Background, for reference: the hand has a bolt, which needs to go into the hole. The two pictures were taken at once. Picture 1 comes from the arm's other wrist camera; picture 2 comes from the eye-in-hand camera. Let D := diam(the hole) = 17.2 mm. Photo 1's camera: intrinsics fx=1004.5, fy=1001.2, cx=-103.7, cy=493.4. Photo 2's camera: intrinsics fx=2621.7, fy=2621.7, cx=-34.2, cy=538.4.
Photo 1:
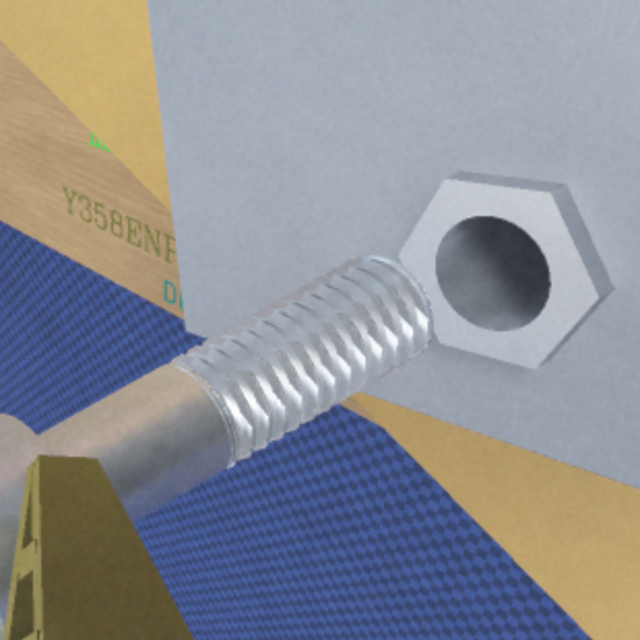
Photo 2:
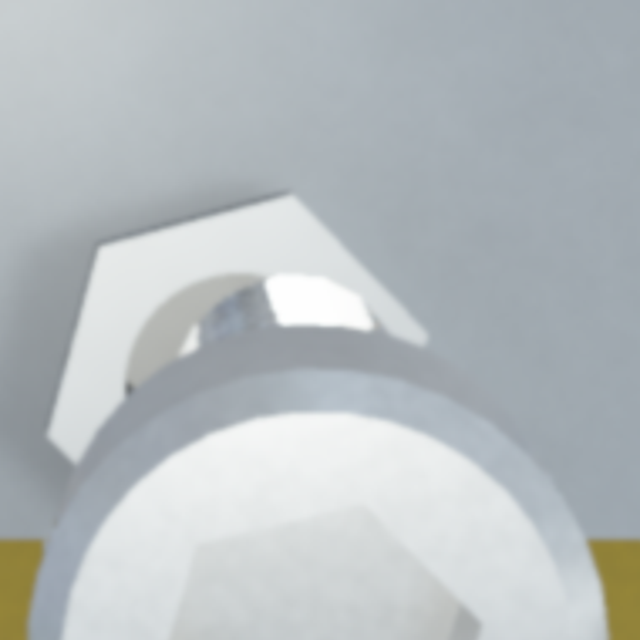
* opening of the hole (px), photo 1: (490, 274)
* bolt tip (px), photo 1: (387, 305)
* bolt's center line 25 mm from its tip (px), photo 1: (238, 391)
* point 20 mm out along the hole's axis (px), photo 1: (388, 332)
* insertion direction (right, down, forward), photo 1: [0.85, -0.45, 0.28]
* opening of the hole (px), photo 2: (236, 385)
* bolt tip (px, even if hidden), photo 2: (289, 388)
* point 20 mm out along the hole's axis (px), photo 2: (266, 433)
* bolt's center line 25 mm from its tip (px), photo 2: (295, 457)
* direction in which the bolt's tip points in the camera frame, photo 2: [0.10, -0.22, 0.97]
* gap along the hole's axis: 19 mm
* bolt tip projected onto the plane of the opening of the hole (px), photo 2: (259, 346)
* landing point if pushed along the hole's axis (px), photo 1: (484, 251)
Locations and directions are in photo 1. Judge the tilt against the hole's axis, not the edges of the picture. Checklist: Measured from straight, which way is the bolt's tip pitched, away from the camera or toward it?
The tip is pitched 6° toward the camera.
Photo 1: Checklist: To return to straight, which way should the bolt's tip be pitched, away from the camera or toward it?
The tip should be pitched 6° away from the camera.
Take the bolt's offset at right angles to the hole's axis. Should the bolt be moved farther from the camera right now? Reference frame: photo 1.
Yes
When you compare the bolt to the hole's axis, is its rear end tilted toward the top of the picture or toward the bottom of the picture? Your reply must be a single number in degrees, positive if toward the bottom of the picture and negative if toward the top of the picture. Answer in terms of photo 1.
+1
